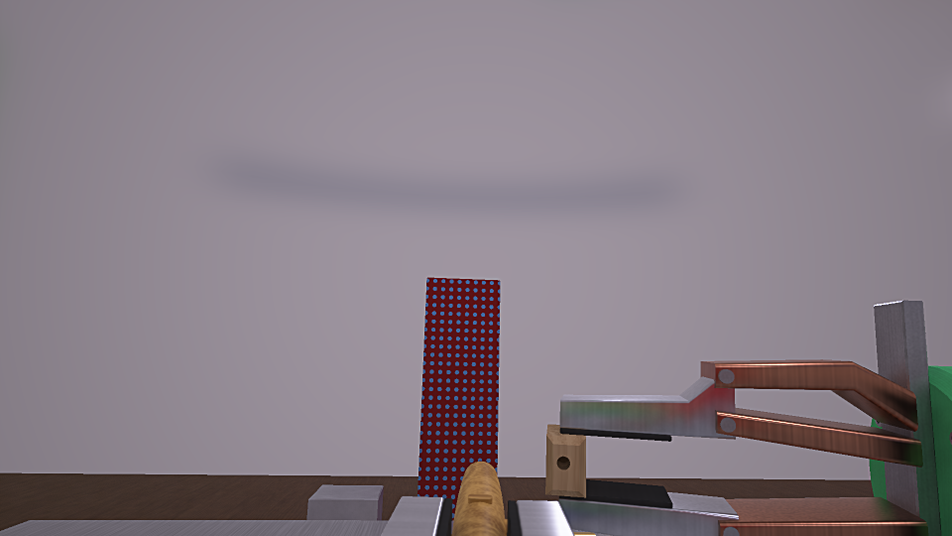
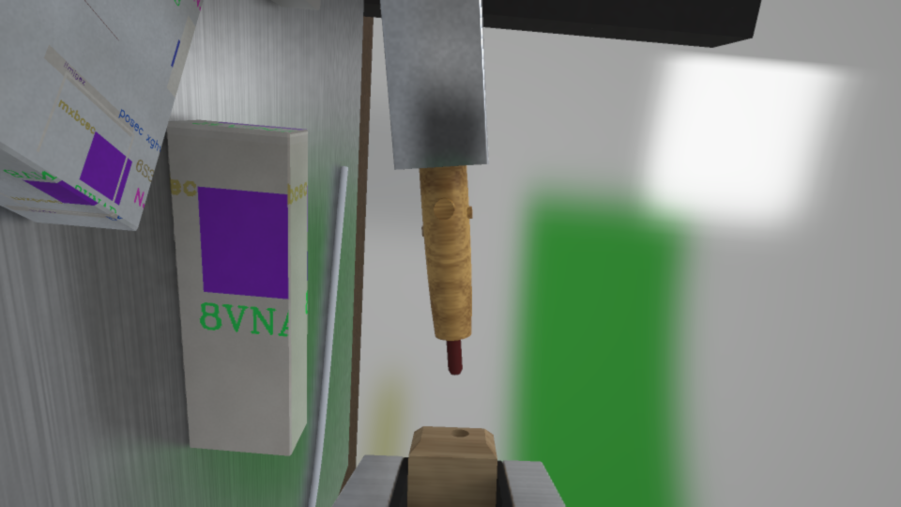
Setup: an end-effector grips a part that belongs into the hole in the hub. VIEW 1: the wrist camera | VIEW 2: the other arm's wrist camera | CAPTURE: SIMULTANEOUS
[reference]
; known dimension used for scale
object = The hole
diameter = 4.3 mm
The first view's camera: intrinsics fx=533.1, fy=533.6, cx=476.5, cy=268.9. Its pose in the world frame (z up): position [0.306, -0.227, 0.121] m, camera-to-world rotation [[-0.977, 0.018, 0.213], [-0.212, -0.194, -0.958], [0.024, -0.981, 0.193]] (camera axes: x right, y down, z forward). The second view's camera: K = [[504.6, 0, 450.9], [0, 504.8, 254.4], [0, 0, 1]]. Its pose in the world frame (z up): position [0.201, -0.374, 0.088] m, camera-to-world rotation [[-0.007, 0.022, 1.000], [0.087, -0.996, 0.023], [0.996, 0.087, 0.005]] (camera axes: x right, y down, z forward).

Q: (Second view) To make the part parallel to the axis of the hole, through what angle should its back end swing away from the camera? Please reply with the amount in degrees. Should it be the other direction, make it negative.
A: 7.7
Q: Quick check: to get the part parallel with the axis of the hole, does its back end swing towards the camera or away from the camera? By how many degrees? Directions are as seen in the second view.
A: 7.7 degrees away
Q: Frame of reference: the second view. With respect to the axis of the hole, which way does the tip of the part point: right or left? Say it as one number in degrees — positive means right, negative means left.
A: 5.1
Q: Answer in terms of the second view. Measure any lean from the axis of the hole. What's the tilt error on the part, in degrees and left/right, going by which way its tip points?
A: 5.1° right
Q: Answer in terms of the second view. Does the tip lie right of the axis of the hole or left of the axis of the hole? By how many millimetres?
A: 1 mm left
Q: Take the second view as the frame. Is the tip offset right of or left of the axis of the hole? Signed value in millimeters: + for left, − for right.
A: 1
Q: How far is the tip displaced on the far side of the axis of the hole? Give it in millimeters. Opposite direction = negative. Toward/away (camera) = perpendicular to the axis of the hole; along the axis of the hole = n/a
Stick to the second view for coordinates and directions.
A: 26
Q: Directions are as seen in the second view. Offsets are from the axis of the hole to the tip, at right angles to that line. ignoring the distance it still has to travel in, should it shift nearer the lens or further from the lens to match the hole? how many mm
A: nearer the lens, 26 mm
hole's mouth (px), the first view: (563, 463)
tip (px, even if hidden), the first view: (480, 466)
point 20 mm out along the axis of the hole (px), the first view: (564, 478)
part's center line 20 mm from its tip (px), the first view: (480, 488)
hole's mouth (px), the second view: (459, 433)
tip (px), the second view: (455, 373)
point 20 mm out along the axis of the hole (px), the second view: (462, 346)
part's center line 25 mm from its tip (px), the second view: (450, 286)
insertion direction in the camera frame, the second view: [-0.03, 1.00, 0.04]
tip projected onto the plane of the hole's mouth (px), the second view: (454, 395)
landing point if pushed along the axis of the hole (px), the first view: (483, 462)
